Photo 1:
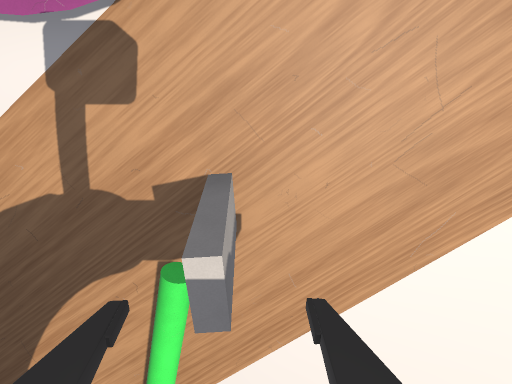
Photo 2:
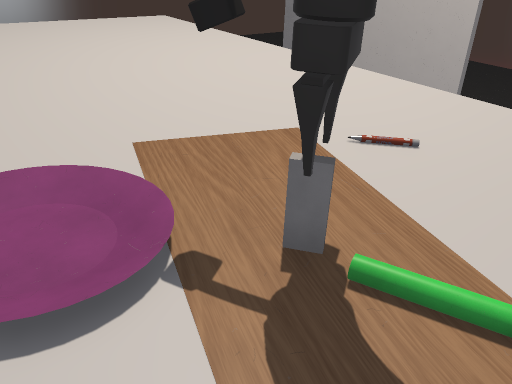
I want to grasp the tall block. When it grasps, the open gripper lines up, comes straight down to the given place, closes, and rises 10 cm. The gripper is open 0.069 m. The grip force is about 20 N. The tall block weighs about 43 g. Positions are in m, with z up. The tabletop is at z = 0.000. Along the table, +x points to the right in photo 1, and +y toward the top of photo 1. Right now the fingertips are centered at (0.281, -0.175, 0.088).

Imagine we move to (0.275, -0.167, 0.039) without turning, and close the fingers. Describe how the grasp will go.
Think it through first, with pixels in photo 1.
Open fingertips: (148, 226) and (280, 225)
Their height above the table: 0.039 m
Way in: clear.
The fingers overlap it by 0.049 m from their tips.
Width at the pads: 0.014 m
Once gripped, the pads press on it head-on.
Weight: about 43 g
Center of mass: (217, 236), 0.004 m horizontally from the middle of where it's gripped
The pads can hold that.
Answer: It's held firmly, and lifts cleanly.

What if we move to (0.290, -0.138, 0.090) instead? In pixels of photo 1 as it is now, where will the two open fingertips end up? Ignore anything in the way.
(138, 223) and (340, 222)

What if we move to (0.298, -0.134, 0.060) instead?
(178, 180) and (340, 181)
